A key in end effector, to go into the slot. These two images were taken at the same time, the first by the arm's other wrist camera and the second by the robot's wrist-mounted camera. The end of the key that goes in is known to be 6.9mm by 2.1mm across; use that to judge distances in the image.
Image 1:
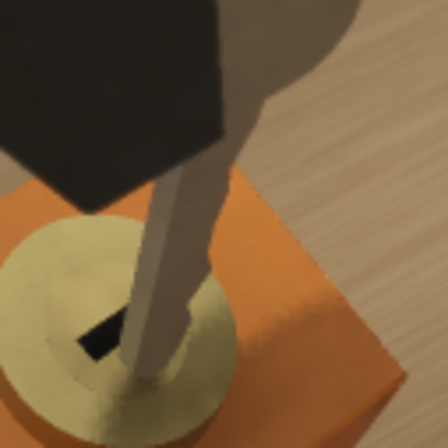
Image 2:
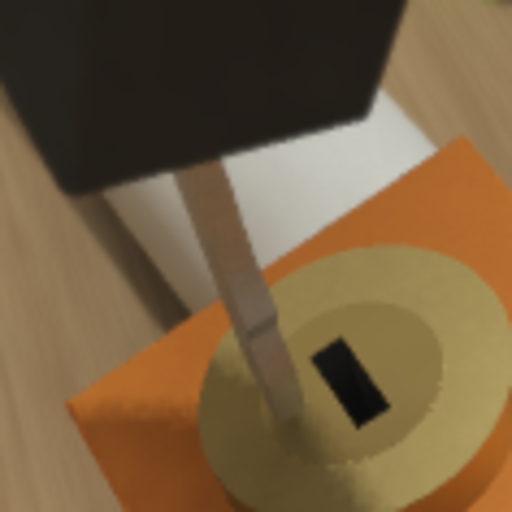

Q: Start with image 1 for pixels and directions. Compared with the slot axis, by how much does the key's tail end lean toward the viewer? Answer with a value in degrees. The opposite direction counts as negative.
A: -1
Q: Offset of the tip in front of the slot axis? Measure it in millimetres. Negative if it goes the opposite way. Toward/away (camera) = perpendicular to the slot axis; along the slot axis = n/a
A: 2.8
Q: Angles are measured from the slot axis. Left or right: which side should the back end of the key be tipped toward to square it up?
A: Right
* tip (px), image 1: x=150, y=364
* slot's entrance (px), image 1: x=116, y=329
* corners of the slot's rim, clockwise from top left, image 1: x=75, y=339, x=138, y=296, x=157, y=319, x=95, y=363
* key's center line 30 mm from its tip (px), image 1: x=216, y=117
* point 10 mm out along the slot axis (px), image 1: x=134, y=265
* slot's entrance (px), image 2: x=349, y=382
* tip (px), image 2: x=286, y=406
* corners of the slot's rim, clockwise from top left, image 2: x=308, y=357, x=341, y=336, x=392, y=408, x=357, y=430
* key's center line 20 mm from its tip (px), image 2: x=211, y=202
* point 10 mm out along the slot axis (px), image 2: x=316, y=291
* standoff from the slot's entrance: 1.3 mm
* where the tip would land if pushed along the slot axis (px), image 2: x=290, y=416
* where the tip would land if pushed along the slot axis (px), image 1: x=148, y=371
